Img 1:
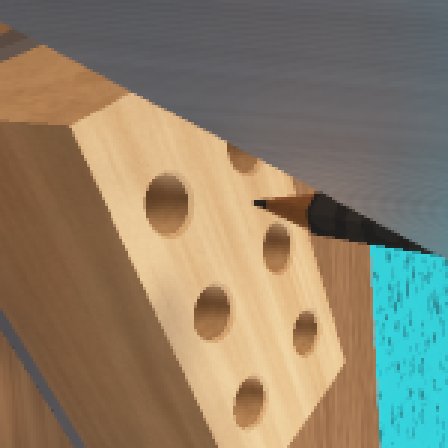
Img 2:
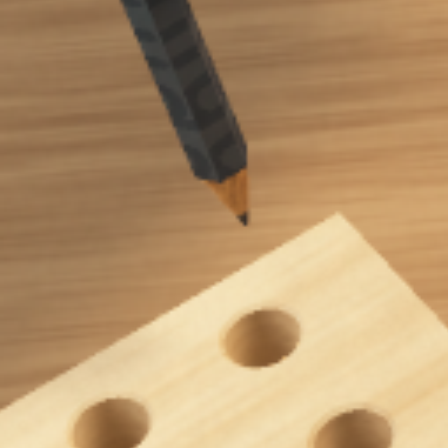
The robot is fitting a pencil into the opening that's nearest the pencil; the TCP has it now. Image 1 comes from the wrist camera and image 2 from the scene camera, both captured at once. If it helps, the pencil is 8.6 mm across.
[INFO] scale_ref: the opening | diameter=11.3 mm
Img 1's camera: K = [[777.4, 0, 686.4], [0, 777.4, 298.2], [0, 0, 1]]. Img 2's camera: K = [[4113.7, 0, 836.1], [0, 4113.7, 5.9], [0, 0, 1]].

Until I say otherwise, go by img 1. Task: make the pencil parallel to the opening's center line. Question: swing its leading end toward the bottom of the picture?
yes
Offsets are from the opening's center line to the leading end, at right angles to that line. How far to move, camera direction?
4.4 mm away from the camera.
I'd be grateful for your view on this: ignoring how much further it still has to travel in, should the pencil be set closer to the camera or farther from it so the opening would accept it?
farther
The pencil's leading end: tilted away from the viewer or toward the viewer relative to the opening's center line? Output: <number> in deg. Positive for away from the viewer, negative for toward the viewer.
2
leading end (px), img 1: (254, 202)
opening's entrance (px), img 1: (171, 204)
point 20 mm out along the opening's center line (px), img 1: (274, 213)
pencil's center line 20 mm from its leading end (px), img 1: (359, 220)
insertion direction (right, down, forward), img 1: [-0.99, -0.08, 0.06]
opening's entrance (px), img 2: (261, 334)
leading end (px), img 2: (246, 223)
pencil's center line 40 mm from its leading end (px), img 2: (162, 20)
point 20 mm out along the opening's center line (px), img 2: (232, 242)
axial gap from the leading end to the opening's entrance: 18.9 mm
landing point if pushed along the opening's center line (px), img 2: (273, 310)
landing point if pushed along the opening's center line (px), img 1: (153, 194)
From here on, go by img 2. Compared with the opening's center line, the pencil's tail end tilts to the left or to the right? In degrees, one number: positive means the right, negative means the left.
-4
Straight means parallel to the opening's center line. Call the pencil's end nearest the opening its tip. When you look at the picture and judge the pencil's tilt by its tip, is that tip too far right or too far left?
The tip is too far right.
